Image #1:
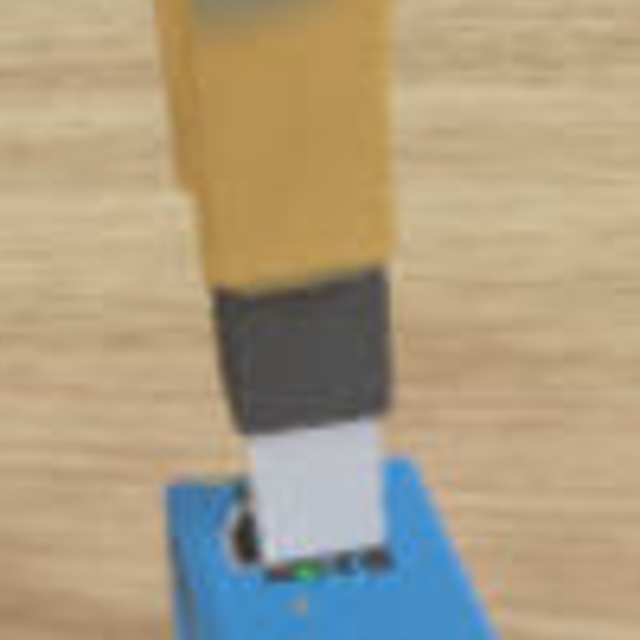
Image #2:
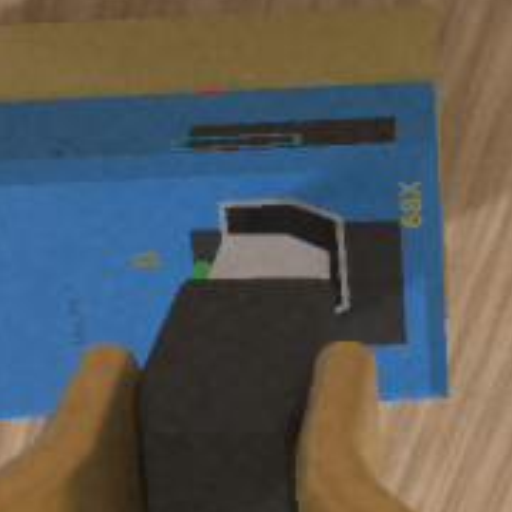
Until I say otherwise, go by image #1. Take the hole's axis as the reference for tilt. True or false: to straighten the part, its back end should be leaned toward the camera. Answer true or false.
false
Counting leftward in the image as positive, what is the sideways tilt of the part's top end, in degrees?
3°
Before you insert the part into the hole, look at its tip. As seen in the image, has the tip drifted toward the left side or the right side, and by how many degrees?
The right side, 3 degrees
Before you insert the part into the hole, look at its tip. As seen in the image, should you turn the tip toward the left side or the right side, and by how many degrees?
The left side, 3 degrees
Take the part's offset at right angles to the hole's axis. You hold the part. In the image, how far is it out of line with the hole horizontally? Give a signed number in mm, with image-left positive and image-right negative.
-2.7 mm
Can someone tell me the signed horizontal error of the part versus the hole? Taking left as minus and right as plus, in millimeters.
+2.7 mm
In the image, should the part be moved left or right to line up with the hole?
Left
